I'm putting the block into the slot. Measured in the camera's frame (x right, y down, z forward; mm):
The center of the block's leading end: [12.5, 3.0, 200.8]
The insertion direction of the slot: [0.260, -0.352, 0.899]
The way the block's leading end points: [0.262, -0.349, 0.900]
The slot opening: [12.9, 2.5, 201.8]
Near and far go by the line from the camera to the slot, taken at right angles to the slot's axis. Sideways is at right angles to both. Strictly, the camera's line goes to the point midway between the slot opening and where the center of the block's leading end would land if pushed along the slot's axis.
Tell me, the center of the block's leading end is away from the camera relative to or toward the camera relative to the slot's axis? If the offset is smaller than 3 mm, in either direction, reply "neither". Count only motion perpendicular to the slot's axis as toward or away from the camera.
neither

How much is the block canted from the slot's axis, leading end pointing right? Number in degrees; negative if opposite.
0.2

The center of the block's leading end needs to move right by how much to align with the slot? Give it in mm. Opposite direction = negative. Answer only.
0.0
